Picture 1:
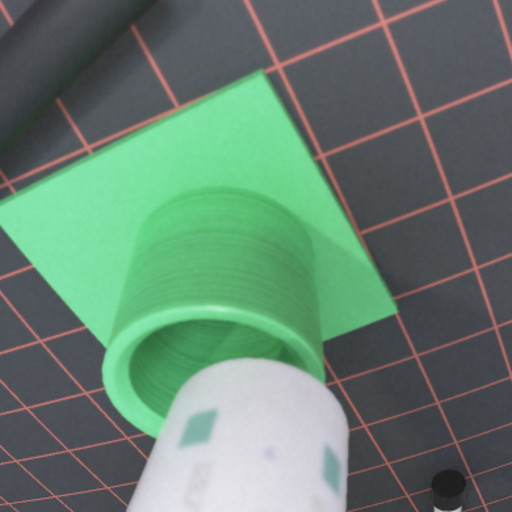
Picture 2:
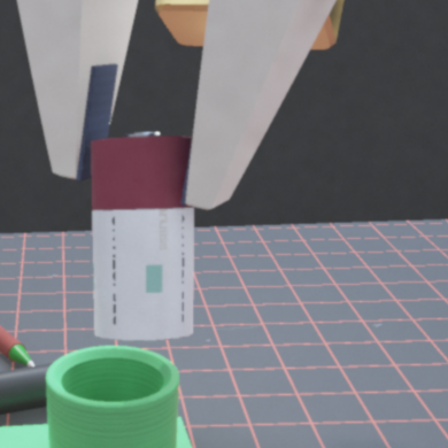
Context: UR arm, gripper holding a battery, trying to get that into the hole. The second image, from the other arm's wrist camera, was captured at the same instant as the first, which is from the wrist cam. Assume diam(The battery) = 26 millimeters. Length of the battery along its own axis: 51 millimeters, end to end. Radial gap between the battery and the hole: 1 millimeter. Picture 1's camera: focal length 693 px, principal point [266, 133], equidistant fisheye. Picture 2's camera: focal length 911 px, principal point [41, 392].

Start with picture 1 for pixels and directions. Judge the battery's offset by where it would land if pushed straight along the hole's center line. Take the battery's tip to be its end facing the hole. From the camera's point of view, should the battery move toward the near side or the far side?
Toward the far side.
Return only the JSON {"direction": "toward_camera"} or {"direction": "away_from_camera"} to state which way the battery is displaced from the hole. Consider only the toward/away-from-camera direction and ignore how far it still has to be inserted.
{"direction": "toward_camera"}
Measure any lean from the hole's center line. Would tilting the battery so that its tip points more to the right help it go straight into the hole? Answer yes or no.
no
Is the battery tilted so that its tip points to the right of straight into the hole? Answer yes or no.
yes
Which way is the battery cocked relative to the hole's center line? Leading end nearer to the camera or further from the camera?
further
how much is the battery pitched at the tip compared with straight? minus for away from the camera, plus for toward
-14°
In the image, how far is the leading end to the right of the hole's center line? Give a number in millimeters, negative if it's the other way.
7.2
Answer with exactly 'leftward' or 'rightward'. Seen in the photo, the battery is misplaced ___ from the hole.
rightward
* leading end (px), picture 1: [258, 431]
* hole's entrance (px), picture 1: [212, 389]
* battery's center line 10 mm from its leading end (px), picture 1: [248, 475]
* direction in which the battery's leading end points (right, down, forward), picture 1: [0.12, -0.22, 0.97]
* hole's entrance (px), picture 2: [112, 373]
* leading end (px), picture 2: [143, 334]
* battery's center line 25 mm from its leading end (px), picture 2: [142, 238]
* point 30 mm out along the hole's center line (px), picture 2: [112, 269]
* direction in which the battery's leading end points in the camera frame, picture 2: [0.03, 0.98, 0.21]
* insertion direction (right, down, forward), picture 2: [0.04, 0.88, 0.47]
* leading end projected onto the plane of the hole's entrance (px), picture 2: [142, 372]
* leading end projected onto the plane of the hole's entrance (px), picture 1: [259, 375]
